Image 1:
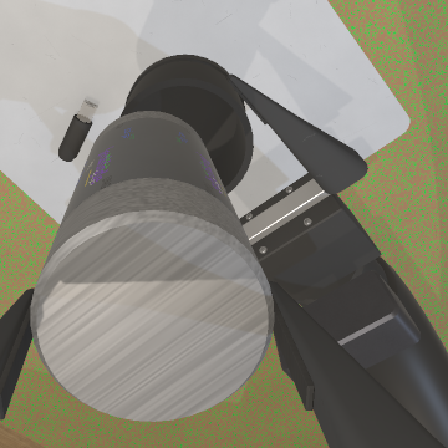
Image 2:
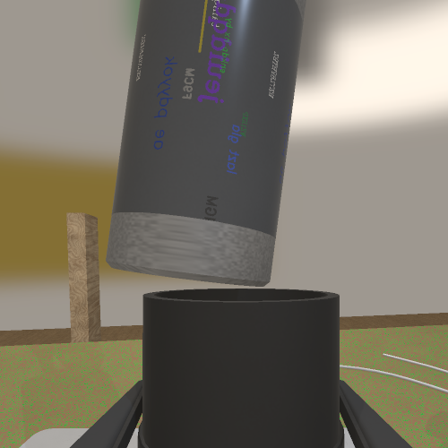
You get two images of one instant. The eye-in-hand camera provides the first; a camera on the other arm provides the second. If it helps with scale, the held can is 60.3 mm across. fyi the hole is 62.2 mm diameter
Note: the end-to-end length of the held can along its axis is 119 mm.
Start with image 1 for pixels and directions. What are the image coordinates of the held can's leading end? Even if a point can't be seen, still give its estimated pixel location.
[148, 169]
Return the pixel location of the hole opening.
[182, 146]
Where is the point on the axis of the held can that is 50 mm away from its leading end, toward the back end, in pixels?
[149, 210]
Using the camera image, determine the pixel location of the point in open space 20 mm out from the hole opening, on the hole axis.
[182, 162]
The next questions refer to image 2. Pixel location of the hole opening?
[241, 293]
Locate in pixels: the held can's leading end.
[190, 276]
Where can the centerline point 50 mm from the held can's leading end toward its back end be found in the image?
[207, 146]
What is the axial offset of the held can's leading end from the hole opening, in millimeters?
6 mm
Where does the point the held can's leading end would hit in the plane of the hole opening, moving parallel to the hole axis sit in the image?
[190, 292]
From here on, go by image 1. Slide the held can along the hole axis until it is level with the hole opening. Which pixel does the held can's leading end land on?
[149, 164]
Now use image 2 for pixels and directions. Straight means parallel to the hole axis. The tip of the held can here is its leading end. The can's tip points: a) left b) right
a
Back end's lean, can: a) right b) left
a
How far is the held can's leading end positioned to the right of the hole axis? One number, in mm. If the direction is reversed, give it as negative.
-19
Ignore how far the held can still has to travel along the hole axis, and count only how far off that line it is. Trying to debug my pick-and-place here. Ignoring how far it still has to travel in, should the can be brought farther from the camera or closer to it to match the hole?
Closer
